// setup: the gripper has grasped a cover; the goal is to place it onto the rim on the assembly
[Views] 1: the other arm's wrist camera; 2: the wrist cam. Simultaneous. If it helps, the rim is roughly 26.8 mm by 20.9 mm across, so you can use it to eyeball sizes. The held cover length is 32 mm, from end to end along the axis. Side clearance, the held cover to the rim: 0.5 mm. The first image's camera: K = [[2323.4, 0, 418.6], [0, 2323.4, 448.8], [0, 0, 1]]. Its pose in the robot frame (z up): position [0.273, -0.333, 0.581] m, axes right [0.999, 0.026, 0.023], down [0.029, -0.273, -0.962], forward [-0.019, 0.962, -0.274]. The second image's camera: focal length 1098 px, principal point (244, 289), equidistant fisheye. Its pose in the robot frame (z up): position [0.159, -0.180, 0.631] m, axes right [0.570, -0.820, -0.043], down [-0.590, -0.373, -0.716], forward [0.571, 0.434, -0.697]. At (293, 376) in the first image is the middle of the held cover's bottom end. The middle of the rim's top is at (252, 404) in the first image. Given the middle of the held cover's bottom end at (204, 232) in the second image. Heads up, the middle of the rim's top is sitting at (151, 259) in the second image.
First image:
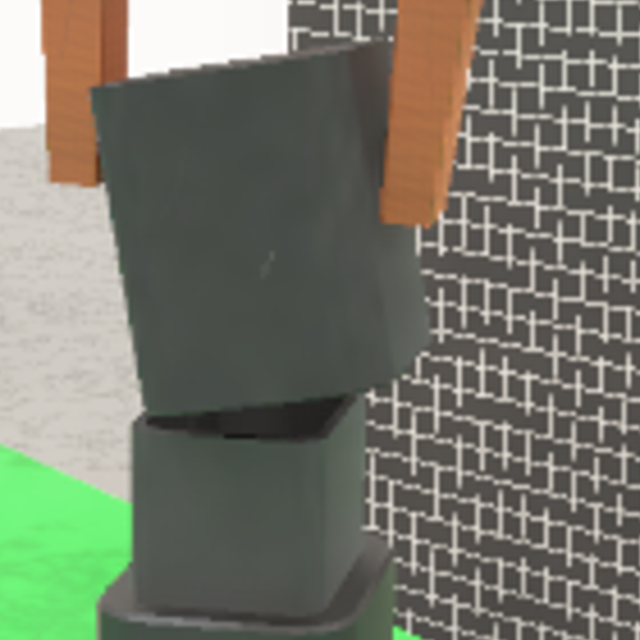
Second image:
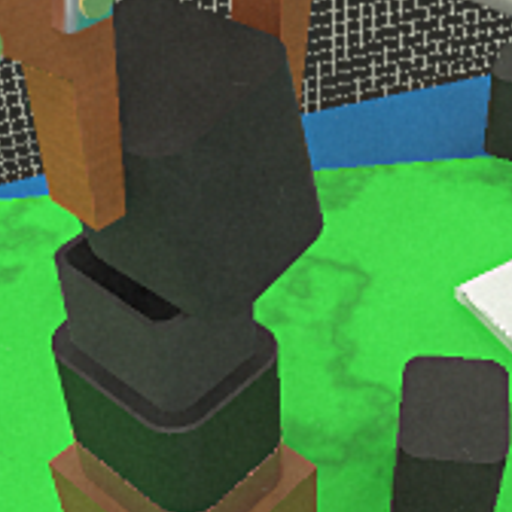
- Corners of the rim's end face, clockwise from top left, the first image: (122, 430), (190, 369), (371, 381), (321, 444)
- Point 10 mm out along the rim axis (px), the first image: (252, 313)
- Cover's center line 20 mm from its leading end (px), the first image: (263, 184)
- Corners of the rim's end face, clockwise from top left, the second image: (45, 256), (141, 191), (260, 261), (162, 337)
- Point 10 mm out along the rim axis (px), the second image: (144, 209)
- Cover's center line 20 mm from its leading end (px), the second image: (172, 135)
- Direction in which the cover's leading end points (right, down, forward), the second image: [0.20, 0.63, 0.75]
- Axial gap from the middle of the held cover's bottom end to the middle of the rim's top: 5.1 mm
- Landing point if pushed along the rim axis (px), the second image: (207, 257)
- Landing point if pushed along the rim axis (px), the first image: (293, 423)
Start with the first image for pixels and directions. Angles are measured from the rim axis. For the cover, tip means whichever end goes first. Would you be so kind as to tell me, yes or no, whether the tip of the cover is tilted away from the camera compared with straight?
No
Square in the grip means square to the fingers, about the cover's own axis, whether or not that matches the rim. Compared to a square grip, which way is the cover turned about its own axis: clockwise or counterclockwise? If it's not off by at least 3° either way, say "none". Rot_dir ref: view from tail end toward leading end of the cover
none
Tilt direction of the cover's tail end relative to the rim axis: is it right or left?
Left
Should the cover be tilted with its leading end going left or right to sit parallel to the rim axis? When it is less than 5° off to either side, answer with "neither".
Left
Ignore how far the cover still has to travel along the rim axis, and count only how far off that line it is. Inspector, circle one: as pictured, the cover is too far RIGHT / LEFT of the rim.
Right
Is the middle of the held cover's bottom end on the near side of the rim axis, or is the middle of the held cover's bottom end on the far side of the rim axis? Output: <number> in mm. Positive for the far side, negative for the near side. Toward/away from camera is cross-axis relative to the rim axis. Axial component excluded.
-7.5
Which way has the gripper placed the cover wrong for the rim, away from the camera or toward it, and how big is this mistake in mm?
Toward the camera, 7.5 mm.
